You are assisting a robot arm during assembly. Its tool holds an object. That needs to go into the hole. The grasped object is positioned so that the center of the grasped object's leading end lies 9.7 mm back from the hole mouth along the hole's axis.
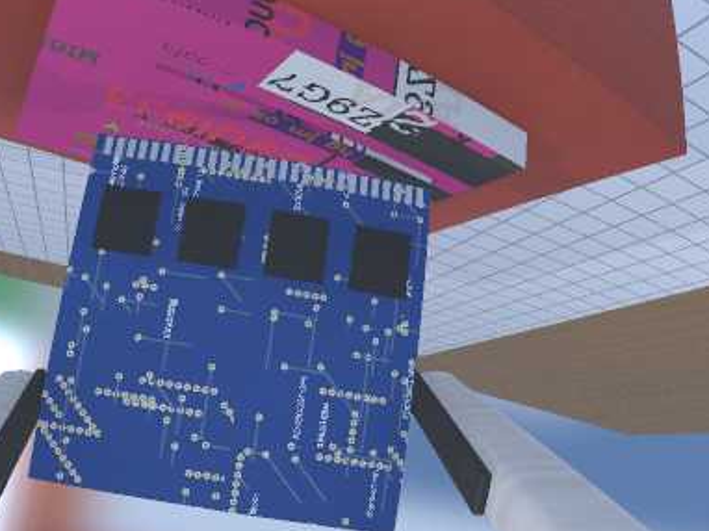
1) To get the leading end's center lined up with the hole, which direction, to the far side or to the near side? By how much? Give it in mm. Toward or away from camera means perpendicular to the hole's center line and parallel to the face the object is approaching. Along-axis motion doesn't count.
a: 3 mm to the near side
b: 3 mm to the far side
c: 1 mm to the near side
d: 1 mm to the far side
b
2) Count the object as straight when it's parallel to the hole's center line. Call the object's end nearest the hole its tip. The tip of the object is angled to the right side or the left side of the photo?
It is angled to the left side.
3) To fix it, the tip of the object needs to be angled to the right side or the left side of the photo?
It needs to be angled to the right side.
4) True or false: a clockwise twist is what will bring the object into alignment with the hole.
True
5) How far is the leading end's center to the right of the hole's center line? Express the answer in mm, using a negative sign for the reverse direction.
-6
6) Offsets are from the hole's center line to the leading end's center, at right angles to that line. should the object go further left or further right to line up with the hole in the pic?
further right
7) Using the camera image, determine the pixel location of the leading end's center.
(266, 158)
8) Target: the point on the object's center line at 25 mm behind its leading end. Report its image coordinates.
(245, 296)
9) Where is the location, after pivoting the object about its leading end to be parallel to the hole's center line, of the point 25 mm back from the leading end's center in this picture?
(237, 295)
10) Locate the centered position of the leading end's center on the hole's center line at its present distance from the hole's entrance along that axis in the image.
(299, 172)
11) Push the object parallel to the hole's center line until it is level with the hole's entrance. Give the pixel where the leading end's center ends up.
(276, 110)
